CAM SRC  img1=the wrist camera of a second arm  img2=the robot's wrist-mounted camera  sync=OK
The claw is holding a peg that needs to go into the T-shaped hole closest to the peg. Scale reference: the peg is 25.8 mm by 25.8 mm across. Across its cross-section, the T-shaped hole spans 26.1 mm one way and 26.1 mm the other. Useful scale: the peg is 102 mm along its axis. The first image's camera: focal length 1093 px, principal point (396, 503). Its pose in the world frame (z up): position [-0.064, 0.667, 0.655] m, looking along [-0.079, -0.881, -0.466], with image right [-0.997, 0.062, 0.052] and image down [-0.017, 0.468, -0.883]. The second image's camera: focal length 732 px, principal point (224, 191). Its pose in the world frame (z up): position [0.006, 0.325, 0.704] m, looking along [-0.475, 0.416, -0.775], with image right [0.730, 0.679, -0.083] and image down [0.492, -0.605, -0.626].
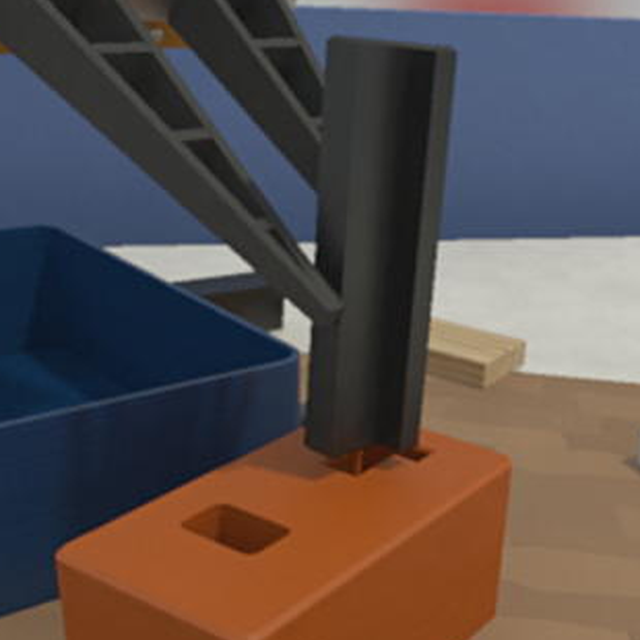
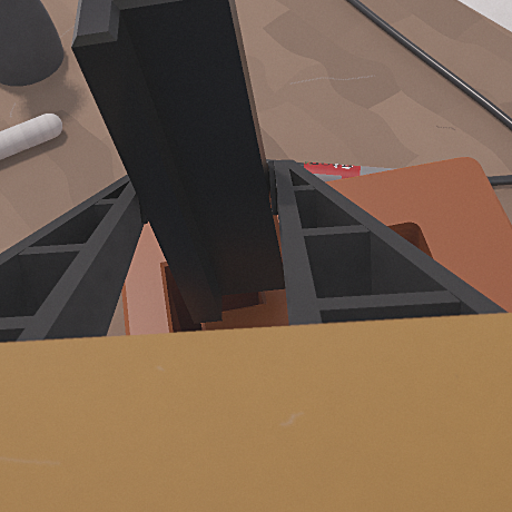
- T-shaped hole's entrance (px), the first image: (367, 453)
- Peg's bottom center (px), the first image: (351, 445)
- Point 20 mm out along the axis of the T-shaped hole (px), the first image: (370, 386)
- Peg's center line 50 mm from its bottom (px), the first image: (365, 260)
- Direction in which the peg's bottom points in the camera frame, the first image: [-0.09, 0.92, 0.39]
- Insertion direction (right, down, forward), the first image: [-0.05, 0.88, 0.47]
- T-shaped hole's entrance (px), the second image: (214, 294)
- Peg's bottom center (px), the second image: (240, 279)
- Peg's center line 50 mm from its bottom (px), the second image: (207, 168)
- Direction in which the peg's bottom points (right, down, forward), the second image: [0.17, 0.59, 0.79]
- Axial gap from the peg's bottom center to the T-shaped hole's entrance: 5.3 mm
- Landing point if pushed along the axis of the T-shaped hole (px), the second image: (241, 289)
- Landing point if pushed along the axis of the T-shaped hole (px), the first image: (350, 462)
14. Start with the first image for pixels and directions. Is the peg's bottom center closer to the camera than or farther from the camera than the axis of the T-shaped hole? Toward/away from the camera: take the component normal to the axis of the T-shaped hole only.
Closer
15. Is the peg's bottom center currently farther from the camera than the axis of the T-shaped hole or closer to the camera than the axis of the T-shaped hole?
Closer
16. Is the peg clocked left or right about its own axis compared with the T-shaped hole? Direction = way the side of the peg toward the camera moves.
Left
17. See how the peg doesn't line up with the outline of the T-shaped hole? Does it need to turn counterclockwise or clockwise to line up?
counterclockwise
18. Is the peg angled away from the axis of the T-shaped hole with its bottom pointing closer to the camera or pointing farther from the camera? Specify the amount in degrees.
Closer, 5°
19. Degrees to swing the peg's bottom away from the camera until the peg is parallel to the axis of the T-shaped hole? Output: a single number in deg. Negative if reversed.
5
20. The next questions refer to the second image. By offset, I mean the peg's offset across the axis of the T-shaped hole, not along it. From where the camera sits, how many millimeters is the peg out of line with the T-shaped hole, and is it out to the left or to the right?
8.0 mm, to the right
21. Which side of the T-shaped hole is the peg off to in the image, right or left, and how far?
Right, 8.0 mm
